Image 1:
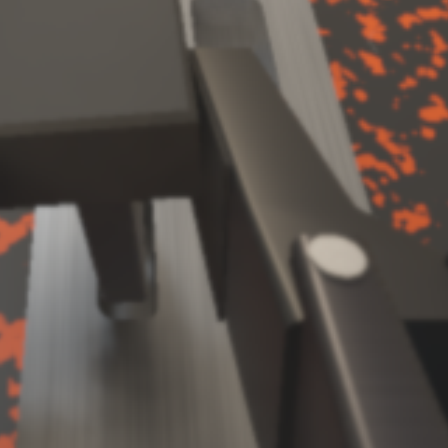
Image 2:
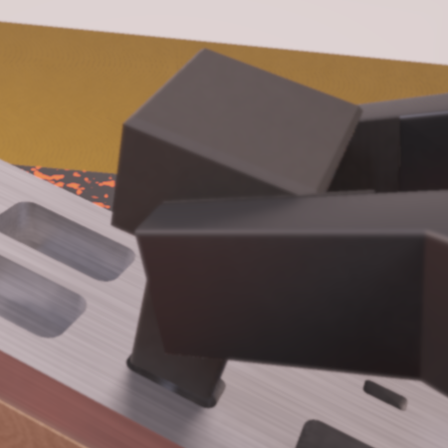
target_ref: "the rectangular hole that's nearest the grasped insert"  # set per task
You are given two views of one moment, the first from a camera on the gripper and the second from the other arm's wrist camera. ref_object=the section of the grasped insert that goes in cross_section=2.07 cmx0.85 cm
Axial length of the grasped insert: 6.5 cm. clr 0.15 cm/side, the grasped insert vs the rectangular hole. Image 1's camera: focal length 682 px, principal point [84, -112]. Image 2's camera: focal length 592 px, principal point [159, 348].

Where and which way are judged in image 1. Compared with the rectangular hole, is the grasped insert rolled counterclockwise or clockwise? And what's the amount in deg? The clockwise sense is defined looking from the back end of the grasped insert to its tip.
counterclockwise, 2°
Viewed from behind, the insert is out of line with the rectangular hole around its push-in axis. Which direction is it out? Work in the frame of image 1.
Counterclockwise
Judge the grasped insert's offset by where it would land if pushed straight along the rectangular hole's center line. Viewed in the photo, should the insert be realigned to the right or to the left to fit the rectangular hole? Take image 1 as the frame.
Right
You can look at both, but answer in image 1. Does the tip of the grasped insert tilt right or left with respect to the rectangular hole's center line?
right
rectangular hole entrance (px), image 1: [126, 251]
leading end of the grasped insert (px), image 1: [122, 244]
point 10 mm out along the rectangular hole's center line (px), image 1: [128, 228]
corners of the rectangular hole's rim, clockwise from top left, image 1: [98, 191], [153, 193], [159, 320], [96, 318]
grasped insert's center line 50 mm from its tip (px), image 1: [90, 93]
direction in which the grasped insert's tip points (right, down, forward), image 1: [0.13, 0.77, 0.62]
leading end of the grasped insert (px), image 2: [175, 368]
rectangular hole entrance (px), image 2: [176, 373]
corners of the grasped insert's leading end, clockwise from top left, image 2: [144, 337], [222, 374], [209, 400], [128, 362]
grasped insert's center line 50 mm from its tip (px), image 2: [229, 192]
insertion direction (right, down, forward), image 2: [-0.22, 0.70, 0.68]
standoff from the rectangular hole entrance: 2.5 mm
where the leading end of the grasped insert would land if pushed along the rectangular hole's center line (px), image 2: [173, 375]
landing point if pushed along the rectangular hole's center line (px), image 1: [122, 249]
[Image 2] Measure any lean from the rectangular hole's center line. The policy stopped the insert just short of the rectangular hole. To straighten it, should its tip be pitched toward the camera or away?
Its tip should be pitched toward the camera.
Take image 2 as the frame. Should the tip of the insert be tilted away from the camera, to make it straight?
No
